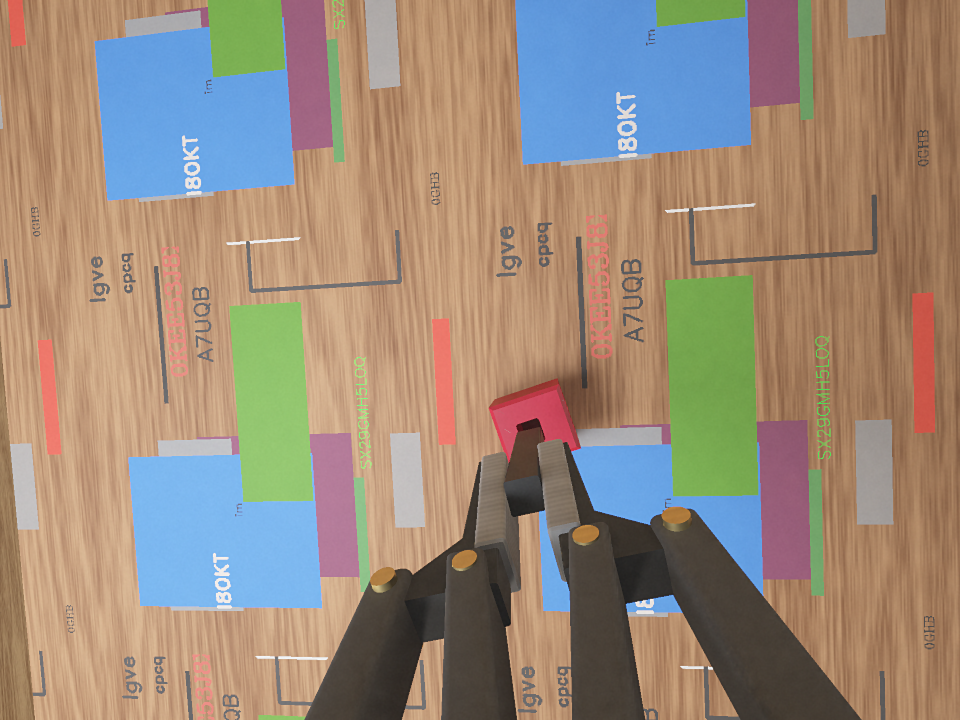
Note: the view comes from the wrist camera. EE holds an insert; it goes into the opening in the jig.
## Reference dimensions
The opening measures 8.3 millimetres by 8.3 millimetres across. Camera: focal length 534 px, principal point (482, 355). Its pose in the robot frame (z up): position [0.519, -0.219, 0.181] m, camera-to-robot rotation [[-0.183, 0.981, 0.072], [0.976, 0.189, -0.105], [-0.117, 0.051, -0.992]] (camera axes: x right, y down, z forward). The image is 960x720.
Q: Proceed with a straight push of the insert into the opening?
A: No. Twist the insert 5 deg counterclockwise, as seen from its back end. Shift the insert 0.8 mm left and 1.7 mm down in the image. Then guide it straight in.
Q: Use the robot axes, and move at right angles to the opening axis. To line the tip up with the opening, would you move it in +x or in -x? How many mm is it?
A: +x, 1.8 mm
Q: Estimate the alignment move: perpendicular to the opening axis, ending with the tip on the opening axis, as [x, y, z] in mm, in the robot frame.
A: [1.8, -0.5, 0.0]
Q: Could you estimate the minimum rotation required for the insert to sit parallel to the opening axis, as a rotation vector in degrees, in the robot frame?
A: [0, -1, 0]
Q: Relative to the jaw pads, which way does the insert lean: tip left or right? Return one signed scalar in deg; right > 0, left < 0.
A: 0
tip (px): (531, 441)
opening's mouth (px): (530, 432)
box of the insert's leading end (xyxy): [515, 426, 546, 456]
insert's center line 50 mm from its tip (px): (525, 495)
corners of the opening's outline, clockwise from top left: (515, 424), (538, 417), (546, 440), (523, 447)
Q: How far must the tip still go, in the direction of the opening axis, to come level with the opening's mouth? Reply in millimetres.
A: Unclear from nearly end-on: roughly 6 to 26 mm. A side view would settle it.
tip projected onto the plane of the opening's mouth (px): (533, 427)
